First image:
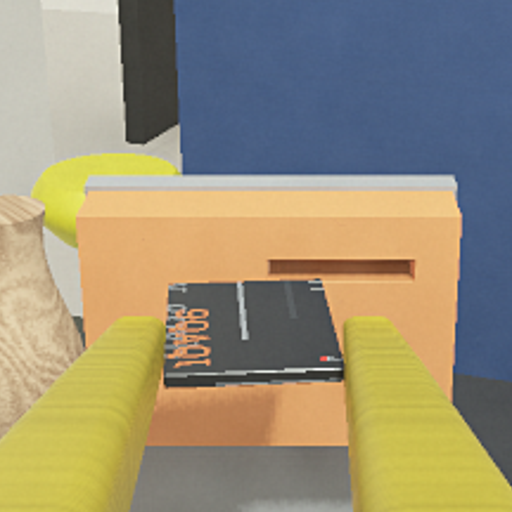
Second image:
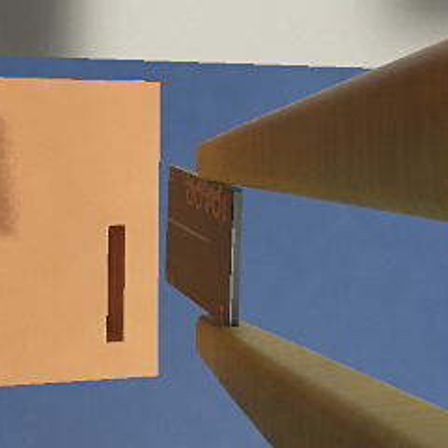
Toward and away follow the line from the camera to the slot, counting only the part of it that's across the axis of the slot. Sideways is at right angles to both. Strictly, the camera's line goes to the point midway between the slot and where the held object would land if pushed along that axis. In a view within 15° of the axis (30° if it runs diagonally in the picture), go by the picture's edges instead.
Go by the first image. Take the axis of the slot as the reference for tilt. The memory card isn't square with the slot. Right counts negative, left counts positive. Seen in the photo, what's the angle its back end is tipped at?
-5°
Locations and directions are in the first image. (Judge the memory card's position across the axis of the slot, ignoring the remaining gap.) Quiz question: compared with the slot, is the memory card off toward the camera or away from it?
Toward it
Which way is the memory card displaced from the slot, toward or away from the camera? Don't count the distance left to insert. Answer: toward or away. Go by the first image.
toward
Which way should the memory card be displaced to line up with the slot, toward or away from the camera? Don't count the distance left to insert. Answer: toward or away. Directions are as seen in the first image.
away
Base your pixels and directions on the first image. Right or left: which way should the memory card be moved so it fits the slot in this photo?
right
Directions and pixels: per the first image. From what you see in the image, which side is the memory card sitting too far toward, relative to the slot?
The left
